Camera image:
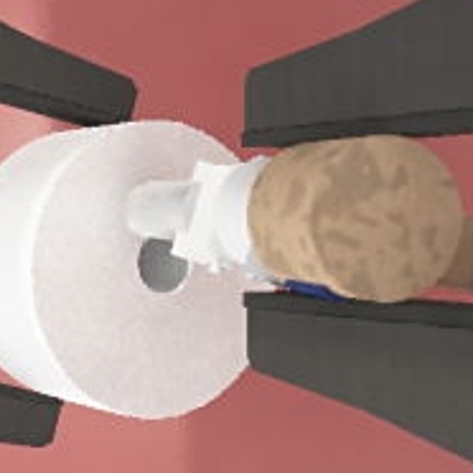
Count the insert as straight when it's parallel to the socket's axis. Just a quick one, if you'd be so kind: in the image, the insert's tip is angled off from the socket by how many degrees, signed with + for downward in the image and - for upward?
-1.6°
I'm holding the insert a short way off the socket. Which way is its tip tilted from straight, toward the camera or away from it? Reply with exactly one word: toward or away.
away
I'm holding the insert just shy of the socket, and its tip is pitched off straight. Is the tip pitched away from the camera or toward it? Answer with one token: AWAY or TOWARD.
AWAY
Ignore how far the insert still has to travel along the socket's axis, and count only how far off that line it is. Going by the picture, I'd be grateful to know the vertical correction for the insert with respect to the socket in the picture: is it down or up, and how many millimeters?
Down, 6.6 mm
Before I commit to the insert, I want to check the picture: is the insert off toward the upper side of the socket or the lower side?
It's off toward the upper side in the picture.
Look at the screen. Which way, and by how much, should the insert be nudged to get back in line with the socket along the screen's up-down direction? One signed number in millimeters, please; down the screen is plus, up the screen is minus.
+6.6 mm
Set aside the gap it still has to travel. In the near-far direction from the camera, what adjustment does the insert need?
Move it farther from the camera.
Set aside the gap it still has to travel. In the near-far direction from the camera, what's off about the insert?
It's too near the camera.
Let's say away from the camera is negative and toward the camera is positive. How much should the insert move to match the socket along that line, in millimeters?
-4.2 mm
